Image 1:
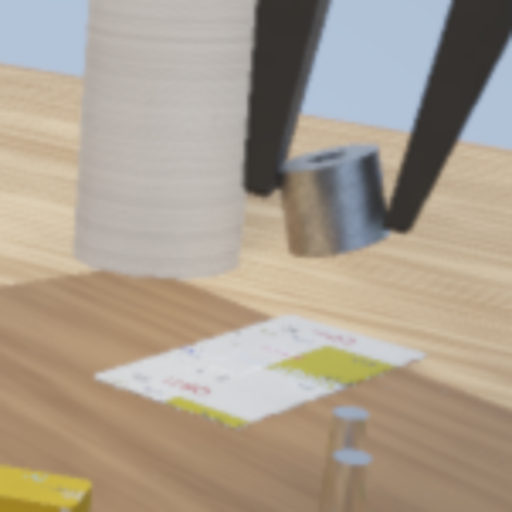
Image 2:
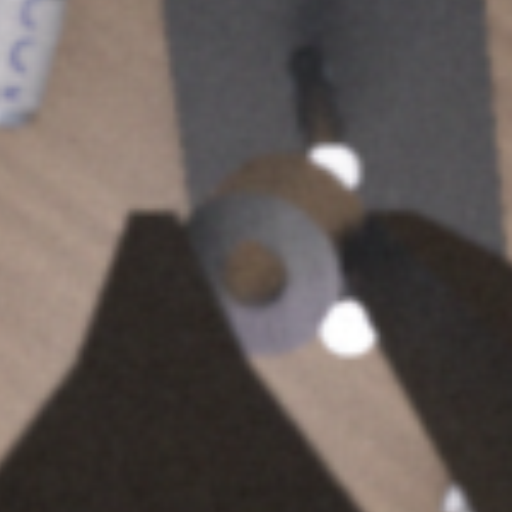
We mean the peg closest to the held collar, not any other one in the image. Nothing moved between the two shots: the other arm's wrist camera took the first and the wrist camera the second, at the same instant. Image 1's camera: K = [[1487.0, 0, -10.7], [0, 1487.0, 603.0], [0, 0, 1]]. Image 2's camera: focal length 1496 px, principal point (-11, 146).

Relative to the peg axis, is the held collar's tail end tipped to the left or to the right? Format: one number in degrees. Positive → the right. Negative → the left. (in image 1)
-16

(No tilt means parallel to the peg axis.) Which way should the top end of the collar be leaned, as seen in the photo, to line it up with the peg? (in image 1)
Right

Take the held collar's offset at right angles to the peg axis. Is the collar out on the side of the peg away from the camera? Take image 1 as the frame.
Yes

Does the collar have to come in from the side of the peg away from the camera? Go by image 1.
Yes

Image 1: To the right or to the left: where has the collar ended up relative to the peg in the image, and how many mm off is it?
To the left, 6.4 mm

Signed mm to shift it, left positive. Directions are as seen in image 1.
-6.4 mm

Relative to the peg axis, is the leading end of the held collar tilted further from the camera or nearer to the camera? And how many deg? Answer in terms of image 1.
0 degrees
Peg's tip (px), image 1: (350, 412)
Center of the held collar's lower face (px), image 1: (339, 243)
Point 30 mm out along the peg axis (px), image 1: (374, 253)
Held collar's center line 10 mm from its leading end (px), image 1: (331, 188)
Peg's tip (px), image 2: (331, 171)
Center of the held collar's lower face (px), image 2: (288, 228)
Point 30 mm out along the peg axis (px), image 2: (347, 246)
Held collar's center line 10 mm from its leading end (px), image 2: (266, 257)
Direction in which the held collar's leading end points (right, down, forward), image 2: [0.42, -0.26, 0.87]
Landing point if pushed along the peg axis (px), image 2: (280, 155)
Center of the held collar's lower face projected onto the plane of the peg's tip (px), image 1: (317, 404)

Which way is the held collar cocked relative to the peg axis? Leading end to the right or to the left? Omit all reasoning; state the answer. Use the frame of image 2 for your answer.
Right

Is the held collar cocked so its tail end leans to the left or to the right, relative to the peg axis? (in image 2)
Left
